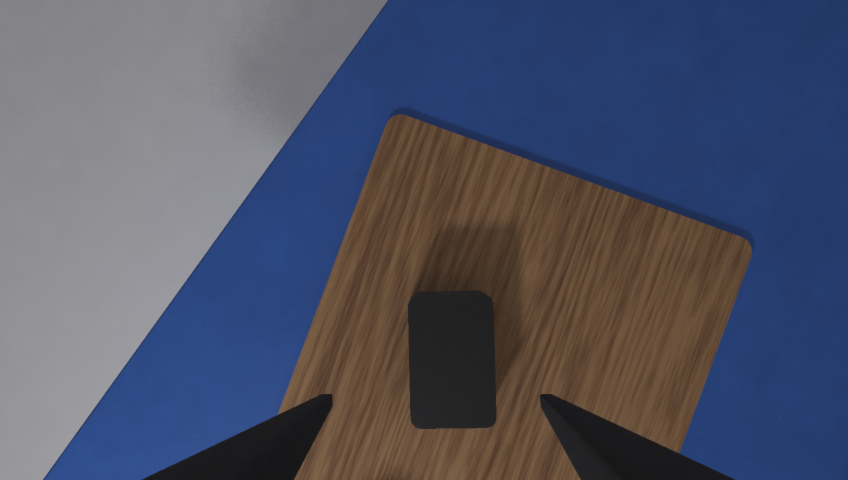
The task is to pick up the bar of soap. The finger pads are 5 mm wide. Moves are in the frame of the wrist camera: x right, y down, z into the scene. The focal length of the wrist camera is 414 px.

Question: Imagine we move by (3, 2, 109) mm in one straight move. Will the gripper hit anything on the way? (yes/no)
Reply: no

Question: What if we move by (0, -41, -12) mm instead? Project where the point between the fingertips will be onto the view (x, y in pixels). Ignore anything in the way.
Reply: (436, 286)

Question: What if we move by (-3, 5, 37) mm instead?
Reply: (426, 379)

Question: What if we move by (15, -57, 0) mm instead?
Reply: (478, 237)

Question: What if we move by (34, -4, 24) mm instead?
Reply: (517, 367)

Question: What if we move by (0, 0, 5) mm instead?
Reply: (435, 394)

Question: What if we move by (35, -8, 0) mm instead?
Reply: (536, 376)

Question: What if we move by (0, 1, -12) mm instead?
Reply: (436, 417)

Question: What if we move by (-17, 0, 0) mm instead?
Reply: (387, 400)
